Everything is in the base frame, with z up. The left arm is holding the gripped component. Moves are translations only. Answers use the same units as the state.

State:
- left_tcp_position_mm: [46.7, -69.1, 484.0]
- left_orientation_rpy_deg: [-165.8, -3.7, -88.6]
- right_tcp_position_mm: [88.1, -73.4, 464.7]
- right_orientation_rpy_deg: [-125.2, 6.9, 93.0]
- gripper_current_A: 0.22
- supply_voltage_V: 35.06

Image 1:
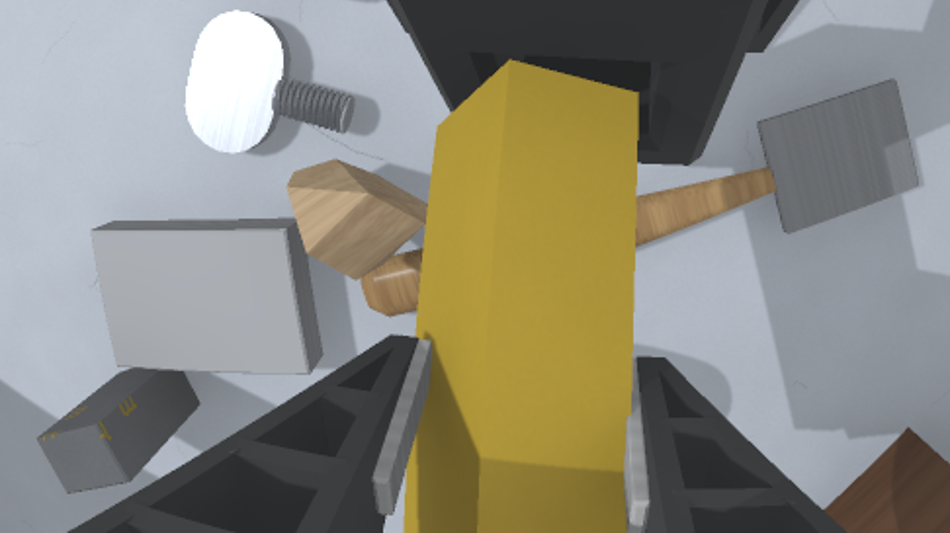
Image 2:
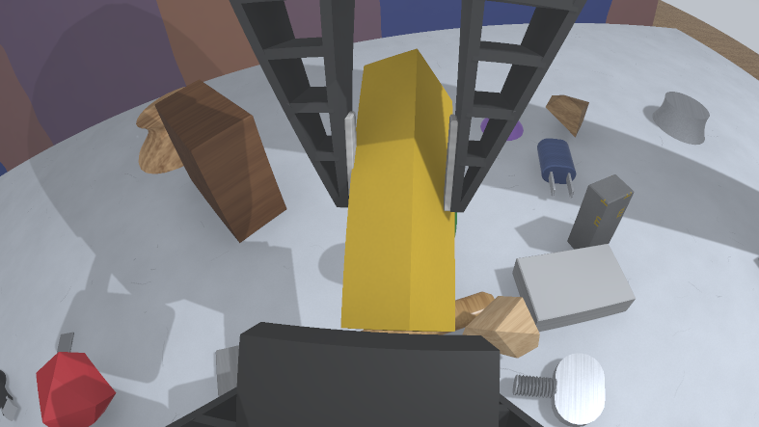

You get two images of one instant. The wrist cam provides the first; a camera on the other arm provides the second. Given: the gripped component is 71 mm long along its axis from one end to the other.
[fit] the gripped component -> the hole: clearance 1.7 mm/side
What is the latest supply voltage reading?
35.06 V
